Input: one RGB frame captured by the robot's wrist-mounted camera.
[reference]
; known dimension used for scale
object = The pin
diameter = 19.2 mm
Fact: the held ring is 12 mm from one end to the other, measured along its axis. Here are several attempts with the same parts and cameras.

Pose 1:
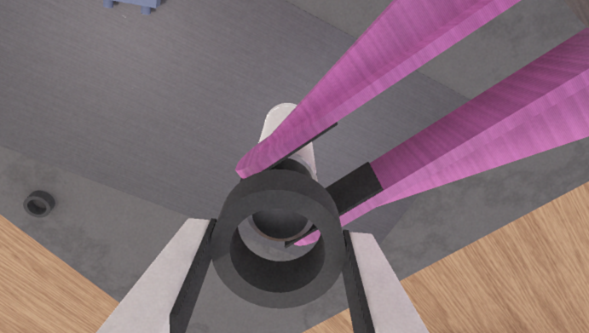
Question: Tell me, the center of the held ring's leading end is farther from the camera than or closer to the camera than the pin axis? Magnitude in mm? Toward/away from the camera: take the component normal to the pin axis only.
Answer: 0 mm
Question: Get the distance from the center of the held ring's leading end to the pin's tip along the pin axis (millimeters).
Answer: 6 mm

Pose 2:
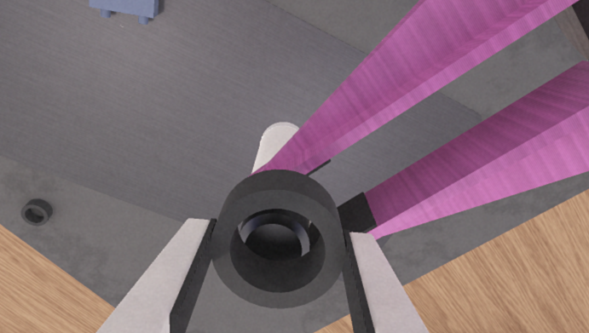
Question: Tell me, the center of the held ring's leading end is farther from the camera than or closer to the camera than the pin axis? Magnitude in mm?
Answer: closer, 9 mm
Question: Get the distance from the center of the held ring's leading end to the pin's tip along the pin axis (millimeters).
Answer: 2 mm

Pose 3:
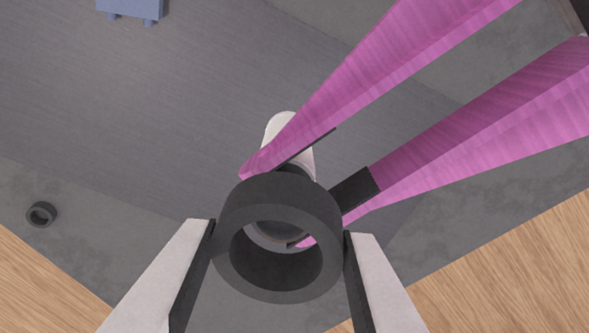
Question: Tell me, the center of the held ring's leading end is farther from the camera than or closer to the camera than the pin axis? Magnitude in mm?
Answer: closer, 3 mm
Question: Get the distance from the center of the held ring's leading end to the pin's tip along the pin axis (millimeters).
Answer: 10 mm

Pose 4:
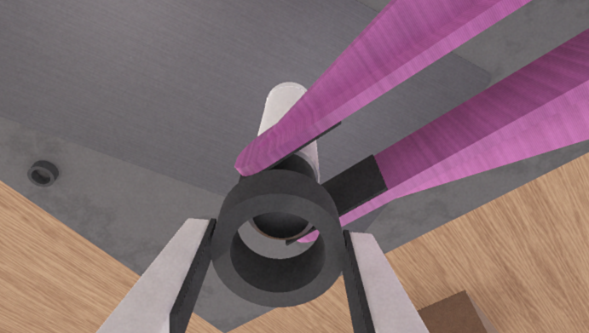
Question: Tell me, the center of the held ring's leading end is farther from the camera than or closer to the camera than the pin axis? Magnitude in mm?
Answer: farther, 1 mm
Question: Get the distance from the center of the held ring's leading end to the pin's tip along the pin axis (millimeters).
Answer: 4 mm

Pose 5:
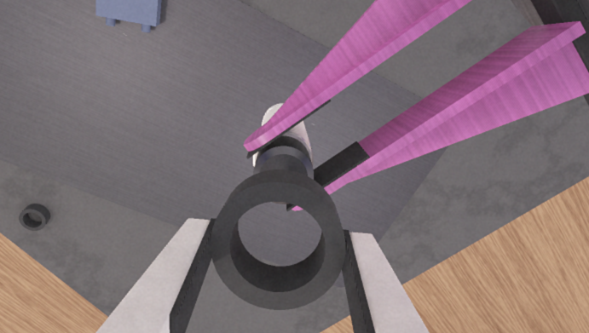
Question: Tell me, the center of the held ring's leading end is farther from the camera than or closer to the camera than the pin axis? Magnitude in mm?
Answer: farther, 5 mm
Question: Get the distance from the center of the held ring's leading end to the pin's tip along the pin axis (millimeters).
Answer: 26 mm

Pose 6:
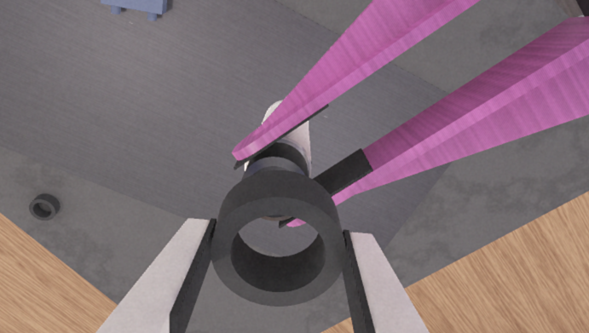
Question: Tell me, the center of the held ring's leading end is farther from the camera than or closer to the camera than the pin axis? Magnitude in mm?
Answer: farther, 3 mm
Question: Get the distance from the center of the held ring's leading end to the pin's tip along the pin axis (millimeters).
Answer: 11 mm

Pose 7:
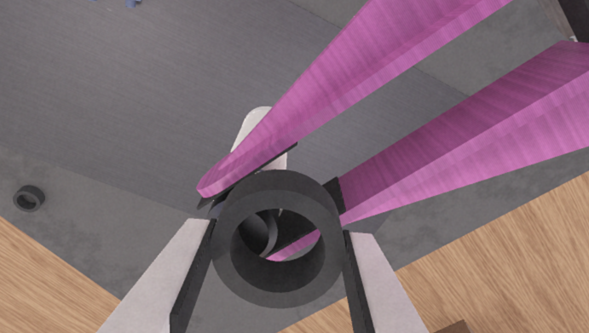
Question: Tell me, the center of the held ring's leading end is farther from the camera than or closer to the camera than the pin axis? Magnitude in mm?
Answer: closer, 5 mm
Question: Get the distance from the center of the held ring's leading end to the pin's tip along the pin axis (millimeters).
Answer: 1 mm

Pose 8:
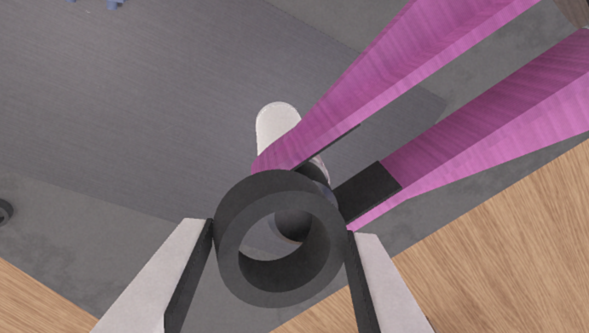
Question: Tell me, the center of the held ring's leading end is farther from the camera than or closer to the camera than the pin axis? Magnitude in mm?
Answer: closer, 2 mm
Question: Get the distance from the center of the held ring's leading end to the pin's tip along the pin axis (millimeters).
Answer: 4 mm
